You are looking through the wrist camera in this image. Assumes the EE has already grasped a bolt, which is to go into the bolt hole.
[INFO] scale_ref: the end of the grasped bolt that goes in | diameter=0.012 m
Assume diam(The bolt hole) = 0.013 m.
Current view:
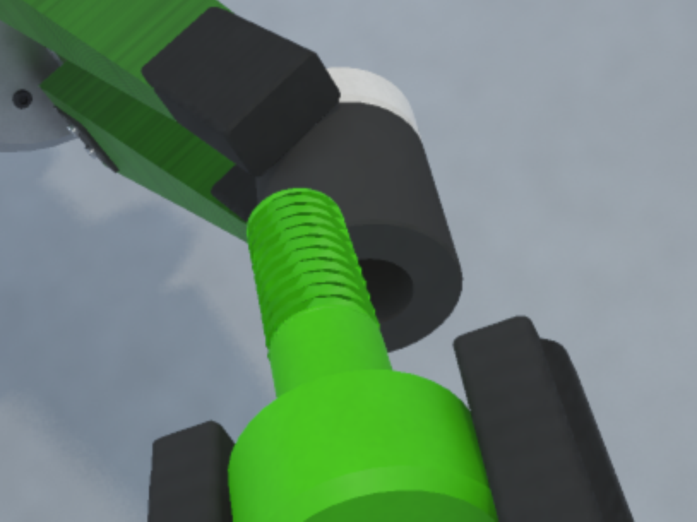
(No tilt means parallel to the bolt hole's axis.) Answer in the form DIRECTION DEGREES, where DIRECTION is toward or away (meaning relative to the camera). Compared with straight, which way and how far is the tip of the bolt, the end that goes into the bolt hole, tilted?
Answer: away 5.5
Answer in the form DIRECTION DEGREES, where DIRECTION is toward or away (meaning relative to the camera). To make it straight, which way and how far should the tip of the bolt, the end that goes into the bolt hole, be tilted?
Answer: toward 5.5
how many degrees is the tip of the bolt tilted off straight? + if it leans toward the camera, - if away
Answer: -5.5°
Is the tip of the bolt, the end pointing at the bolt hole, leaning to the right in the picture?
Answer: No
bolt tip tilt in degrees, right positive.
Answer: -4.5
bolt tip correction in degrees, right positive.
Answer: 4.5
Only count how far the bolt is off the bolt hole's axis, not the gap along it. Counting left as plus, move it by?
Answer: -7.3 mm
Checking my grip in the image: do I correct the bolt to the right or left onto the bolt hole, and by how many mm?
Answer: Right, 7.3 mm
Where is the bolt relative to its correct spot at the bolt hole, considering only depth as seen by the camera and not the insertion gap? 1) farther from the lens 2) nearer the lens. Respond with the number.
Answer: 2
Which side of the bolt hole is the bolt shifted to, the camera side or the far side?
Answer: The camera side, 19.4 mm.
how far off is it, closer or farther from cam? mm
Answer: closer, 19.4 mm
